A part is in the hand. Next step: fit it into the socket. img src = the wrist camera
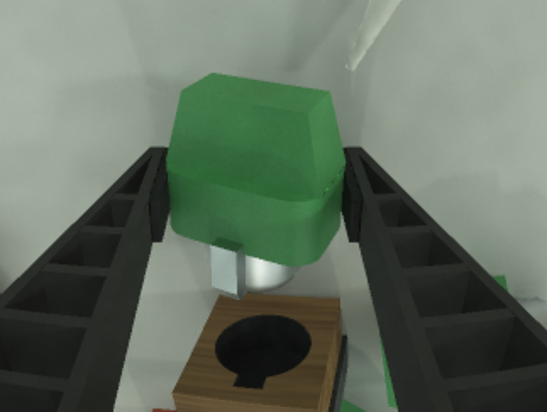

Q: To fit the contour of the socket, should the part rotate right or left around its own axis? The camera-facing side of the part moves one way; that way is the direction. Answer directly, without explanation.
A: Right
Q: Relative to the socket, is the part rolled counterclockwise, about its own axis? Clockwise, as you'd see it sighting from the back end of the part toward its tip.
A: No
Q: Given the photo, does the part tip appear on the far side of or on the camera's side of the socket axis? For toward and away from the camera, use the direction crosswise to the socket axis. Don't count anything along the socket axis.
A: Far side
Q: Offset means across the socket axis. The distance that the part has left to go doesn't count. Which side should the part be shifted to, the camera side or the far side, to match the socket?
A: The camera side, 3.3 mm.
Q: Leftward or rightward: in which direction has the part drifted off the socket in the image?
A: Rightward
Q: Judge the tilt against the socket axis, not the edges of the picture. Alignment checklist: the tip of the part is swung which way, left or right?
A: left
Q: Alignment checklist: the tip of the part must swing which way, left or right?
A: right
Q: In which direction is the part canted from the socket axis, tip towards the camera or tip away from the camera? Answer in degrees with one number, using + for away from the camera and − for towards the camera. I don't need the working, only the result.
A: 2.1
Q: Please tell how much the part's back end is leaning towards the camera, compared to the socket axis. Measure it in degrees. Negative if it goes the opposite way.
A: 2.1
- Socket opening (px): (262,344)
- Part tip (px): (255,267)
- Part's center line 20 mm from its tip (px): (255,202)
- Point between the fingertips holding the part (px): (255,166)
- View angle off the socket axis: 47.6°
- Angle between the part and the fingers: 90.0°
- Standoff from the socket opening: 2.49 cm
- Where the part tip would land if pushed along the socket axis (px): (264,336)
